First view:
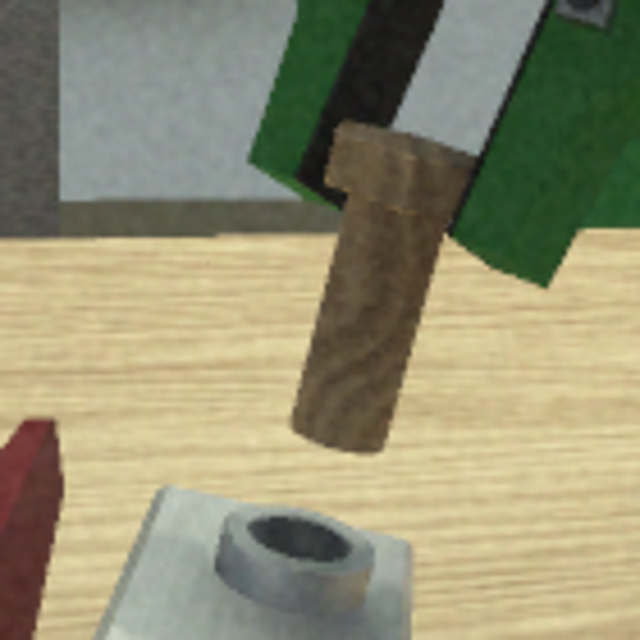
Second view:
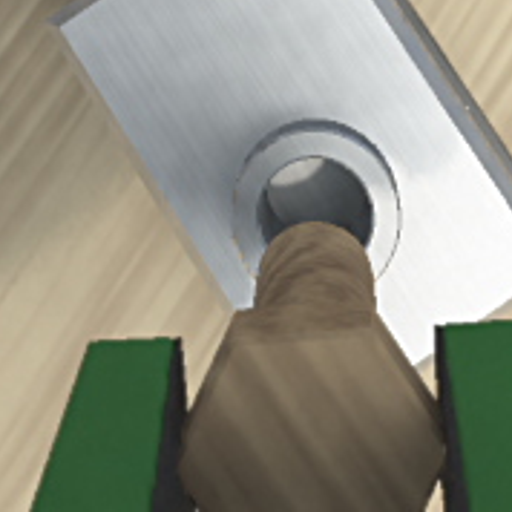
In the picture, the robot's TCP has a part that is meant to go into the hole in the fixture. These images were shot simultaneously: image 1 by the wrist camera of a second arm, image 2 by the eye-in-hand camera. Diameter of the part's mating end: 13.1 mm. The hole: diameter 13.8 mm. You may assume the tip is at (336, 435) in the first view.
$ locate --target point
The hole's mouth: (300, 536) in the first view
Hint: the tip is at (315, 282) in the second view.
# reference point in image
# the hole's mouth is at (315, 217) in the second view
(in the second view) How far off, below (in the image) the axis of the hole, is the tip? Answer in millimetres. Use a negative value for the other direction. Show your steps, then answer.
Tip at (315, 282), hole at (315, 217)
Gap along the axis ≈ 14.2 mm
Pushed straight in, it lands at (316, 245)
Its miss has a component of 28.2 px toward the bottom of the picture
Scale that way ≈ 8.61 px/mm
Offset = 28.2 / 8.61 = 3.3 mm
Answer: 3.3

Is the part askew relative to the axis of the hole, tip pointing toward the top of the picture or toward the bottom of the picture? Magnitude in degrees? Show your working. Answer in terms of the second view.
Tip at (315, 282)
30 mm back along its center line: (312, 408)
If it were straight, that would be at (311, 388)
The difference has a component of 20.1 px toward the bottom of the picture
At about 12.02 px/mm, that's 20.1 / 12.02 = 1.7 mm
Its back end leans asin(1.7 / 30) = 3° that way, so its tip points toward the top of the picture
Answer: 3° up

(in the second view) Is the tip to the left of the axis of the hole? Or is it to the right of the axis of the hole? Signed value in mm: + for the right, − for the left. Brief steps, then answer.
Tip at (315, 282), hole at (315, 217)
Gap along the axis ≈ 14.2 mm
Pushed straight in, it lands at (316, 245)
Its miss has a component of 1.4 px to the right
Scale that way ≈ 8.24 px/mm
Offset = 1.4 / 8.24 = 0.2 mm
Answer: 0.2
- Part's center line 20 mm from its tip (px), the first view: (375, 292)
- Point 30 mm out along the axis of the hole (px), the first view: (350, 326)
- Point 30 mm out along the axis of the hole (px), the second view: (311, 297)
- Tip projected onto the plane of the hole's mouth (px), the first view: (313, 531)
